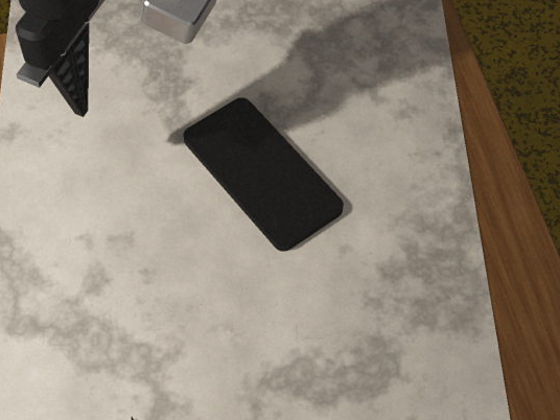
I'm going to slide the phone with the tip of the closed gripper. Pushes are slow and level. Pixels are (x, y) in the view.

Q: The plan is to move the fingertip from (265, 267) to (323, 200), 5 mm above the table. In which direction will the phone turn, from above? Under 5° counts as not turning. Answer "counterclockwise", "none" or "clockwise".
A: counterclockwise
